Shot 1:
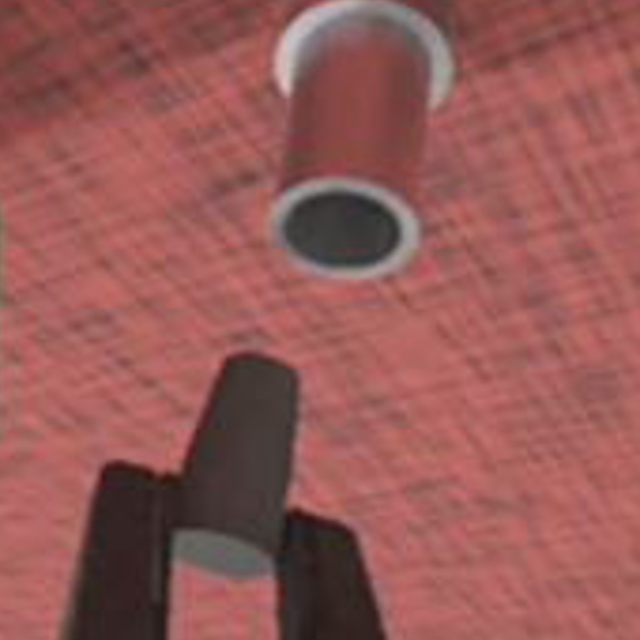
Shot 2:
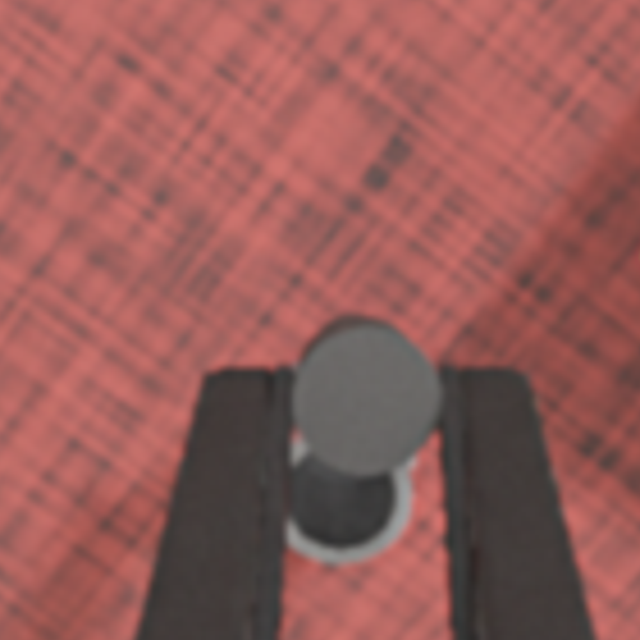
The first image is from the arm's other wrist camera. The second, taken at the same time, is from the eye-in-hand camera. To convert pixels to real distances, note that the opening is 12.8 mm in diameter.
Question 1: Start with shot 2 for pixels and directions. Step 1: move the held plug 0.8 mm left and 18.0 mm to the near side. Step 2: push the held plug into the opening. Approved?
Not yet. That move goes the wrong way. Swing the held plug's tail end 3° left and 5° to the far side, pivoting on its tip. Shift the held plug 0.8 mm left and 18.0 mm to the far side. Then slide it straight in.
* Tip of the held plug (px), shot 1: (261, 373)
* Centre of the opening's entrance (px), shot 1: (342, 231)
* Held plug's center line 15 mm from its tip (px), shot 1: (232, 488)
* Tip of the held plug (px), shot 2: (354, 359)
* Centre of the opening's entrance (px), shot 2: (340, 496)
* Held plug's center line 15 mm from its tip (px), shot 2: (362, 385)
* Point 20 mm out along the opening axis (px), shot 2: (337, 566)
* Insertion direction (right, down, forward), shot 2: [0.00, -0.25, 0.97]
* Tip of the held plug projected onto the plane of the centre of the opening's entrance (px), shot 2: (354, 340)
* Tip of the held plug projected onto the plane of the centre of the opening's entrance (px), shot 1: (270, 315)
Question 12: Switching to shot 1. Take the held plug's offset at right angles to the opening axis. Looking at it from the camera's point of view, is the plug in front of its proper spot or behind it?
behind
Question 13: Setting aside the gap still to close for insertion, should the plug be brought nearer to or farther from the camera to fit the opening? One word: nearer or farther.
nearer
